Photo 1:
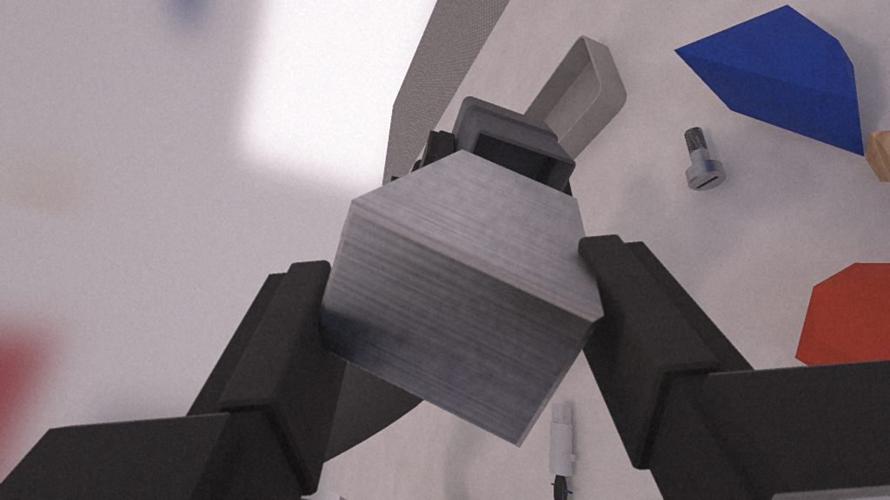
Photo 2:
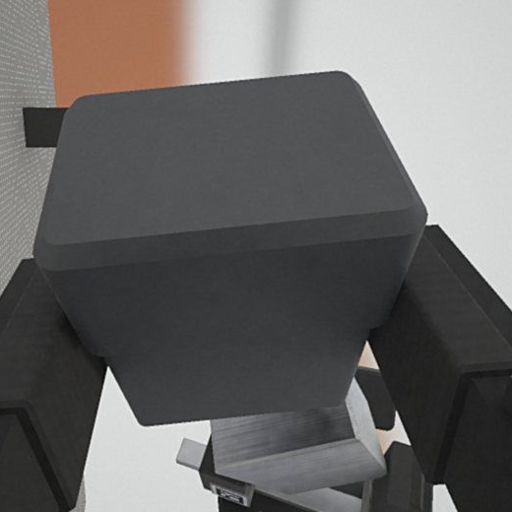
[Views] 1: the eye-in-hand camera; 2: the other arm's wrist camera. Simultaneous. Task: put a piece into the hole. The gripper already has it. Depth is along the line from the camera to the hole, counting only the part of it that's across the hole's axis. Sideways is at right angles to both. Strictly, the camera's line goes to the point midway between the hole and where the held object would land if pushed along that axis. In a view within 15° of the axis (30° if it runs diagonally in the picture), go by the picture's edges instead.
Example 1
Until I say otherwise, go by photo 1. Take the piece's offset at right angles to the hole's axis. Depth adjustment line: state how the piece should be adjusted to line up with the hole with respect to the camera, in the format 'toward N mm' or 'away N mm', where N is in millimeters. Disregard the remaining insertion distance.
away 5 mm
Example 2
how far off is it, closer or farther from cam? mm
closer, 5 mm
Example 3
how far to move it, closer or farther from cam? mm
farther, 5 mm
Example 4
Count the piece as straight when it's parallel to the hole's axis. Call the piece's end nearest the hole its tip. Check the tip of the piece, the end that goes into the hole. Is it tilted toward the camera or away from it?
Away from it
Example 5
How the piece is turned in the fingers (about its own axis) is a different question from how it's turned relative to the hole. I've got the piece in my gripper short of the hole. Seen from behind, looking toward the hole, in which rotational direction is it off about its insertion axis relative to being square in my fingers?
Clockwise
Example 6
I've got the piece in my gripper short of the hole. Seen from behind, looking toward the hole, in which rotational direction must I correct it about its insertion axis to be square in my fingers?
Counter-clockwise
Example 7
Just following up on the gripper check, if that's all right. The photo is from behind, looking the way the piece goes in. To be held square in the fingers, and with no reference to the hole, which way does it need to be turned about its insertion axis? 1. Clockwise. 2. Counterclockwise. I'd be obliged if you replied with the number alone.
2
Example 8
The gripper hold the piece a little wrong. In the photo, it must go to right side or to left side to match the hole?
Right side
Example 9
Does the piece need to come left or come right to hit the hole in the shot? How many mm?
Right, 7 mm
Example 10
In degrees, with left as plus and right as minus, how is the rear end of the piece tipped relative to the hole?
+9.6°
